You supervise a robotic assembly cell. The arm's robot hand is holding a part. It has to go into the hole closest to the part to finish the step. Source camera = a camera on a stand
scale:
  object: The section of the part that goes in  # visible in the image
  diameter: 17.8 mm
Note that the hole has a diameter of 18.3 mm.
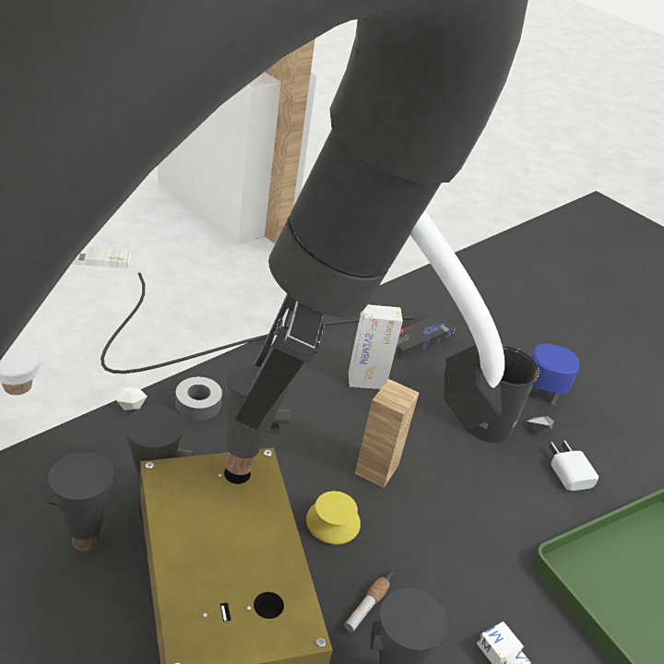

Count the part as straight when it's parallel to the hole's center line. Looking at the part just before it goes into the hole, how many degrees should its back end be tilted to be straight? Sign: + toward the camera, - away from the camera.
+11.0°
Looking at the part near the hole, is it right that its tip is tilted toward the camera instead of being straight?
Yes
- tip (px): [238, 467]
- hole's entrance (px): [237, 473]
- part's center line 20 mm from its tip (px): [243, 443]
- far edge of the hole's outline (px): [238, 463]
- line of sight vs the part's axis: 53.2°
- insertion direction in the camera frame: [-0.14, 0.78, 0.61]
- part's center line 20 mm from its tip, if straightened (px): [240, 446]
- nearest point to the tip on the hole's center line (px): [238, 467]
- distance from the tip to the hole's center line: 0.1 mm
